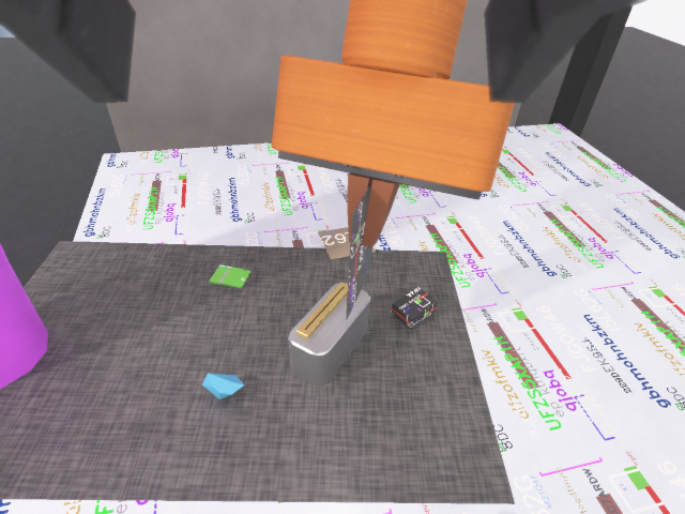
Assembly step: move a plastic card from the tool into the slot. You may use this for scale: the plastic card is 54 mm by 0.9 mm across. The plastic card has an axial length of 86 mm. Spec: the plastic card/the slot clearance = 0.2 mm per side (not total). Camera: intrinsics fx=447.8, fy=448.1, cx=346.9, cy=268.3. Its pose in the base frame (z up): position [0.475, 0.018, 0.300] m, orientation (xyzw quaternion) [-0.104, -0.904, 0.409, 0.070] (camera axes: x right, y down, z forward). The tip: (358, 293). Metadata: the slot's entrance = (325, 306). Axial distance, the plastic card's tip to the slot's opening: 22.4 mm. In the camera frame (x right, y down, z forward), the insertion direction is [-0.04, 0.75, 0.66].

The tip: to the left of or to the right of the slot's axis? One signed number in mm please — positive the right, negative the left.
24.3
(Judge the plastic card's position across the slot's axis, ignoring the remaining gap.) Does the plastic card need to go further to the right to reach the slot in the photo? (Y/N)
N
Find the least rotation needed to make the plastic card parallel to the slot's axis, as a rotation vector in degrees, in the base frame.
[0, 0, 0]
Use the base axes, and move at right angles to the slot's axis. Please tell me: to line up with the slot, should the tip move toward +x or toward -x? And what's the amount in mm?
+x, 21.6 mm
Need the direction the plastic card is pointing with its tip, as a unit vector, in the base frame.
[0.00, 0.00, -1.00]
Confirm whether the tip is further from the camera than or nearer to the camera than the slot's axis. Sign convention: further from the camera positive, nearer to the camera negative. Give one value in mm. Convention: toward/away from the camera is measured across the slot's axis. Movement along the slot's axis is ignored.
-7.0
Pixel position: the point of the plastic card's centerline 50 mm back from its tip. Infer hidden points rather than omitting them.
(363, 238)
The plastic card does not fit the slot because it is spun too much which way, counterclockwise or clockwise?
counterclockwise
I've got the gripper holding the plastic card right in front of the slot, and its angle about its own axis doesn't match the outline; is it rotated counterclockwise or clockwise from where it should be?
It's rotated 12° counterclockwise from where it should be.
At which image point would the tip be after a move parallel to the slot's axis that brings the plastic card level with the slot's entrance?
(357, 315)
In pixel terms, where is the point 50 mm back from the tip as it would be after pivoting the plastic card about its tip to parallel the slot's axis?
(363, 238)
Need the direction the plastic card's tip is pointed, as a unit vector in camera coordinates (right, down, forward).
[-0.04, 0.75, 0.66]
